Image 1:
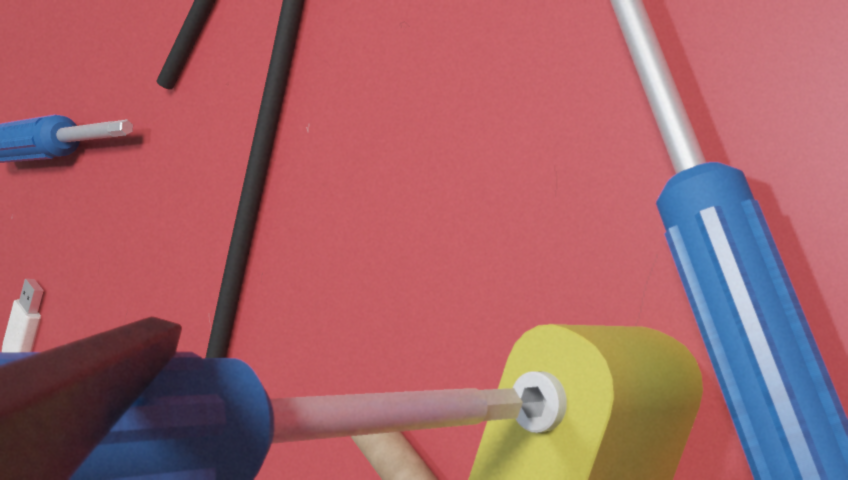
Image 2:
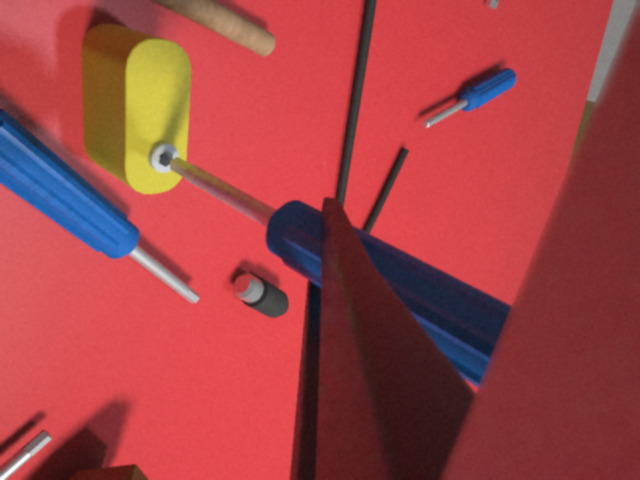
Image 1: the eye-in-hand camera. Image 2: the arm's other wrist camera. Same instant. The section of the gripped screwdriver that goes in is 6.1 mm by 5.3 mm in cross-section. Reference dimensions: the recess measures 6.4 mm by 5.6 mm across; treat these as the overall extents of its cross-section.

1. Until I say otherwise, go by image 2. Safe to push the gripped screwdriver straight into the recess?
Yes. It's lined up and straight, so slide it straight in.
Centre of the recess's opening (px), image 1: (532, 402)
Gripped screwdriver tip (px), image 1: (510, 403)
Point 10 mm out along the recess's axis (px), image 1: (498, 404)
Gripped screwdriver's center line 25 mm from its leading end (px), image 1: (411, 410)
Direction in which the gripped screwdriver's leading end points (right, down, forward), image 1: [0.70, 0.08, 0.71]
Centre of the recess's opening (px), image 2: (166, 158)
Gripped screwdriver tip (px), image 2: (175, 164)
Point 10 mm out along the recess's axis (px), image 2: (181, 167)
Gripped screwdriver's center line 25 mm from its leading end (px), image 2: (217, 187)
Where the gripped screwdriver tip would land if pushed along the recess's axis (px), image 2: (166, 158)
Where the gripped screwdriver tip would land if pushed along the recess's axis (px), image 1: (532, 402)
